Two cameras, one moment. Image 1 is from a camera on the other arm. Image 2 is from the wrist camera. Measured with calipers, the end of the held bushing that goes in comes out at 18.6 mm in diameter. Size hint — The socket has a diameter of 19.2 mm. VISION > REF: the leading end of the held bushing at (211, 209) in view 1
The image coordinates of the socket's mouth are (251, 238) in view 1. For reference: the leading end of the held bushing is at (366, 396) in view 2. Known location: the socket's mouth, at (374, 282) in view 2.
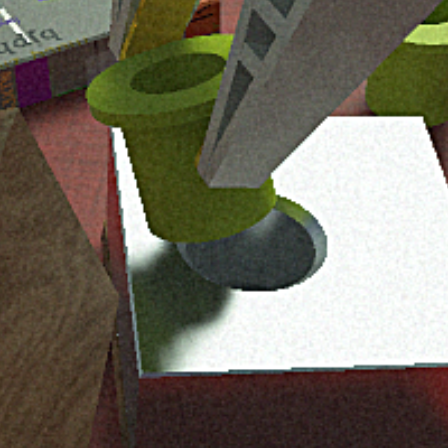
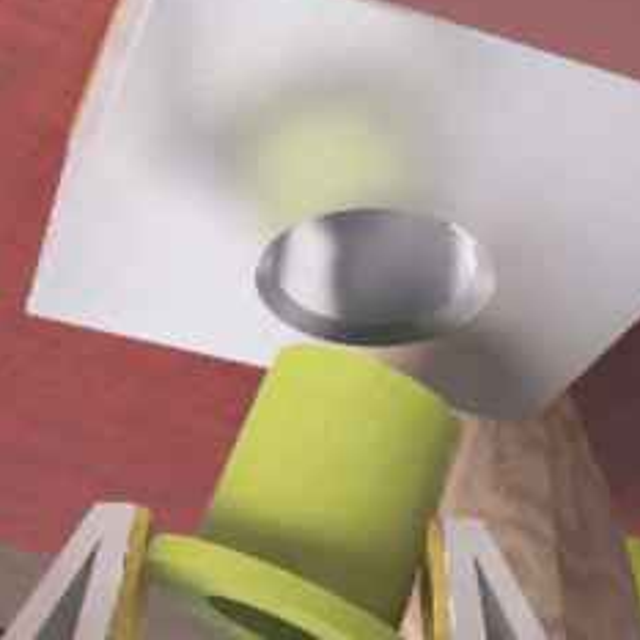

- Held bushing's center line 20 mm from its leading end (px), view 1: (178, 76)
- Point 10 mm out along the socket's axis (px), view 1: (259, 185)
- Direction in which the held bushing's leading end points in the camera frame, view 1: [0.22, 0.82, 0.53]
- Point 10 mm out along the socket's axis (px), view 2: (374, 381)
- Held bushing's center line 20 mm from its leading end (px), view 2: (281, 624)
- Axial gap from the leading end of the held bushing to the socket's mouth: 7.5 mm
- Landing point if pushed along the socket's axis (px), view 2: (366, 324)
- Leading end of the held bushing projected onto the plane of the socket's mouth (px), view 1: (207, 249)
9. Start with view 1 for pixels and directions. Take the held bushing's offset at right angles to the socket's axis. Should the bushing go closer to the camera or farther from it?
Farther
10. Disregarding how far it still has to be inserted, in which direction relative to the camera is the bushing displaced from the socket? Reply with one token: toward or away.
toward
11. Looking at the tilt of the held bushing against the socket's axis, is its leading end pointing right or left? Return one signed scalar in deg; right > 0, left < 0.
18.1
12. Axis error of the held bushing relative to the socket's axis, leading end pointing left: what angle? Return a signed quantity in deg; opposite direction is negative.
-18.1
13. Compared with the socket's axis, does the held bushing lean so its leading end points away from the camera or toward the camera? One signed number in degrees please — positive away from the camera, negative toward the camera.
-12.5
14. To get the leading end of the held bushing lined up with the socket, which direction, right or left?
Right
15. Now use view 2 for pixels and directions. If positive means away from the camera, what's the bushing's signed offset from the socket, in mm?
+7.1 mm
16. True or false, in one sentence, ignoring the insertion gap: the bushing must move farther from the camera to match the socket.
False, it must not move farther from the camera.
